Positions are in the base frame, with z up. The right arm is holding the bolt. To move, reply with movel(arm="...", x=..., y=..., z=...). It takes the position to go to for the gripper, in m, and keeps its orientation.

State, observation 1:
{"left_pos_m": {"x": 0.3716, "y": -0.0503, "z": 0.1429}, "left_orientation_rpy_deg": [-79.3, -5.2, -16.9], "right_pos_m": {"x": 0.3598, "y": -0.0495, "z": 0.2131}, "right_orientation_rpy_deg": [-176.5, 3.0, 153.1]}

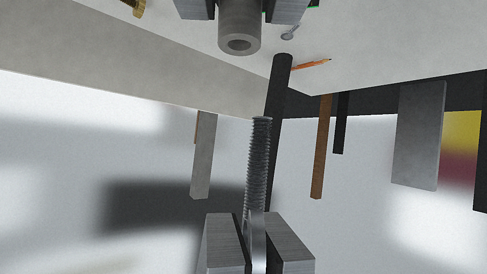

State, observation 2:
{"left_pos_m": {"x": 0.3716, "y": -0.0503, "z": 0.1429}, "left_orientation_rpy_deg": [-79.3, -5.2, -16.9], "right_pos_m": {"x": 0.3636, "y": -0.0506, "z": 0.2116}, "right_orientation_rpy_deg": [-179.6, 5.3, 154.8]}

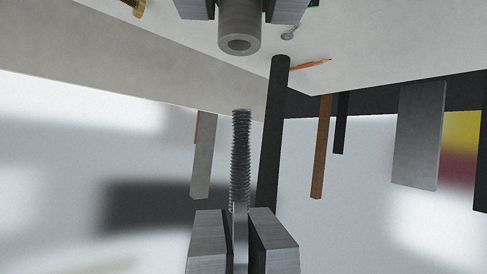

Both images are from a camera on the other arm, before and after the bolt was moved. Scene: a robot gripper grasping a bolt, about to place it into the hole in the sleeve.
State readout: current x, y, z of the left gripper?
{"x": 0.3716, "y": -0.0503, "z": 0.1429}
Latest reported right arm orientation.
[-179.6, 5.3, 154.8]
